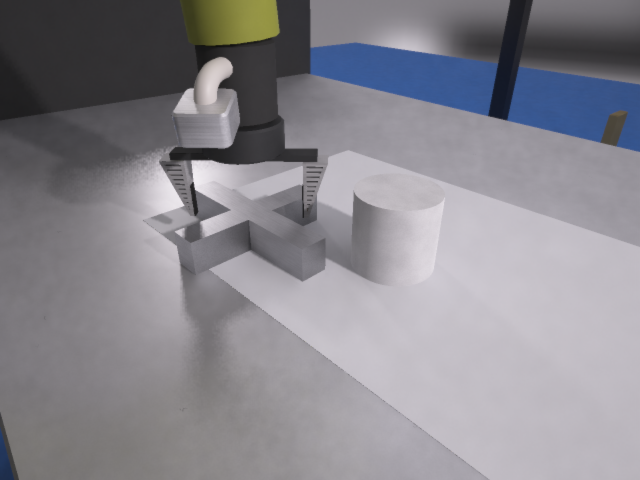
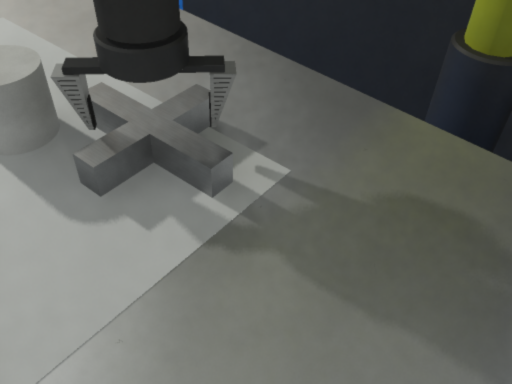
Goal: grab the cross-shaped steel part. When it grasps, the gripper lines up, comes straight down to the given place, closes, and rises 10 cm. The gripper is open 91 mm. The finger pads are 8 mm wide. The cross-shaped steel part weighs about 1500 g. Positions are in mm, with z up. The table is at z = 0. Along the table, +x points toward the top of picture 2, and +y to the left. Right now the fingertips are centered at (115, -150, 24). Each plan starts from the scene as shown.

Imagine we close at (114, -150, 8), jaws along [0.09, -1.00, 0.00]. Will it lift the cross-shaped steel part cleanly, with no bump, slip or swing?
Yes

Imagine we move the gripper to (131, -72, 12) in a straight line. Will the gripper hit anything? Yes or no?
Yes

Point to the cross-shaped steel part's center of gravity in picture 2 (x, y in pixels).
(152, 135)

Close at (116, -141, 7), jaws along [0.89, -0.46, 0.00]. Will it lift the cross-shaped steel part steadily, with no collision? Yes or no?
No

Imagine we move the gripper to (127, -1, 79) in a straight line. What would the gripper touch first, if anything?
The plastic cylinder

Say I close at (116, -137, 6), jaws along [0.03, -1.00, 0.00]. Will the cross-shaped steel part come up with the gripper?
Yes
